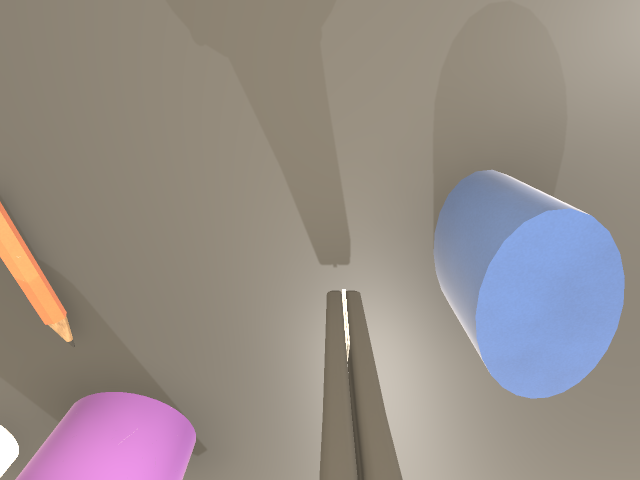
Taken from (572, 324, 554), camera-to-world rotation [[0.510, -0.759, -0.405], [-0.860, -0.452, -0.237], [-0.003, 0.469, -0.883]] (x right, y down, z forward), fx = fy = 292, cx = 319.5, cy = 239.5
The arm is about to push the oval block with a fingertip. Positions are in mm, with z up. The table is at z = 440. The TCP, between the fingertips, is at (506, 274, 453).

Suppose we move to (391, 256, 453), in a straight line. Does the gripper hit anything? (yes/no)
no
